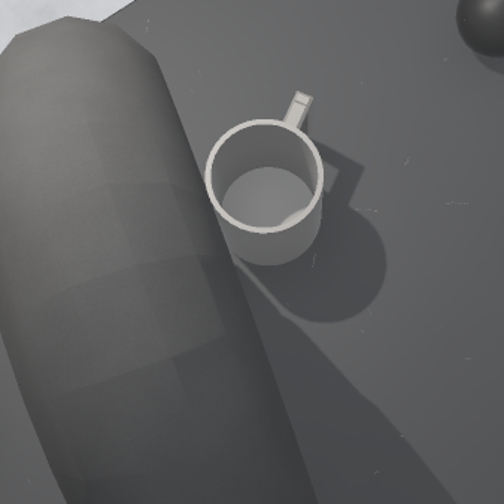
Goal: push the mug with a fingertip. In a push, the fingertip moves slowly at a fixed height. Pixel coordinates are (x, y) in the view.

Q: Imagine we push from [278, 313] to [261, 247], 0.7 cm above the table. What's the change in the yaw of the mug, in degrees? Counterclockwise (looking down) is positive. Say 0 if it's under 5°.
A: -7
